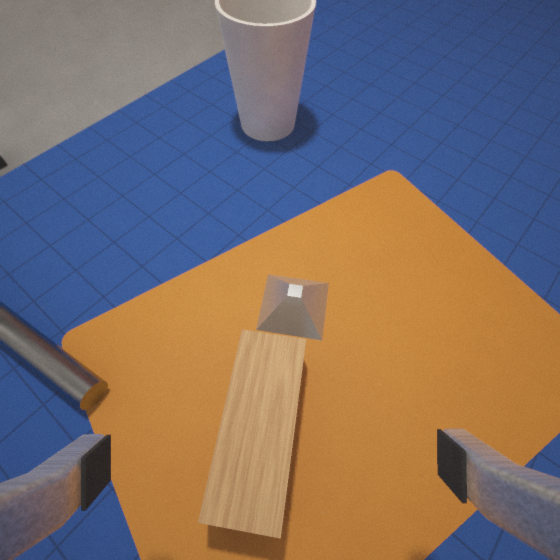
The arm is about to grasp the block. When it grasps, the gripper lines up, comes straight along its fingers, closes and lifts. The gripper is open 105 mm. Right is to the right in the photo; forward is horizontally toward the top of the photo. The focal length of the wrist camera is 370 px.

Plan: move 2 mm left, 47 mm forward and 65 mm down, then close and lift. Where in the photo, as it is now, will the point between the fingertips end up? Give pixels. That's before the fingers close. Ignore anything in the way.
(272, 371)

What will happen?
The fingers miss it, and close on air.

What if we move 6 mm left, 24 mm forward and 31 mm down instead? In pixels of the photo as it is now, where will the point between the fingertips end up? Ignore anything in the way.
(261, 400)

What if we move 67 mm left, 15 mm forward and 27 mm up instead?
(36, 385)

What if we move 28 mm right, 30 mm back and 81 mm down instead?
(335, 542)

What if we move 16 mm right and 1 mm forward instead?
(323, 449)
